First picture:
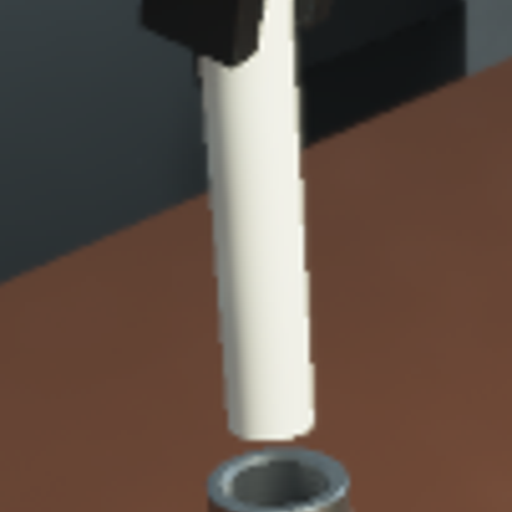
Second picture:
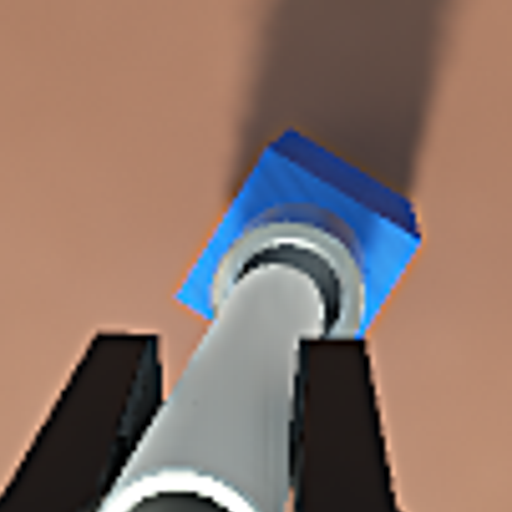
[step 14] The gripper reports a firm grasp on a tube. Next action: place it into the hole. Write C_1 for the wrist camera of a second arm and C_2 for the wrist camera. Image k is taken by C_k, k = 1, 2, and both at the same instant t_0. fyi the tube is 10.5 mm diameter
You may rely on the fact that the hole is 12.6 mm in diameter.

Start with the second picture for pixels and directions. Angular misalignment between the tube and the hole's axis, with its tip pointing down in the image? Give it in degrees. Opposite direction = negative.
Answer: 0
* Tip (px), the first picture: [270, 421]
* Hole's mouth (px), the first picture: [277, 479]
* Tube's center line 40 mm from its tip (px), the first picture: [249, 99]
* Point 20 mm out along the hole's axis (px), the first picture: [268, 329]
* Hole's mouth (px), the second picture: [287, 298]
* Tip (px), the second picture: [275, 311]
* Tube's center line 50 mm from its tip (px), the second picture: [230, 427]
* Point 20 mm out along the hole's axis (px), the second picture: [275, 331]
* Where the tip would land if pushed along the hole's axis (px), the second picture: [280, 299]
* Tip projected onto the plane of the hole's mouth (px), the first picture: [274, 481]
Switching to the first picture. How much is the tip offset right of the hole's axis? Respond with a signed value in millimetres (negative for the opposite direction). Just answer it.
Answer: -0.4
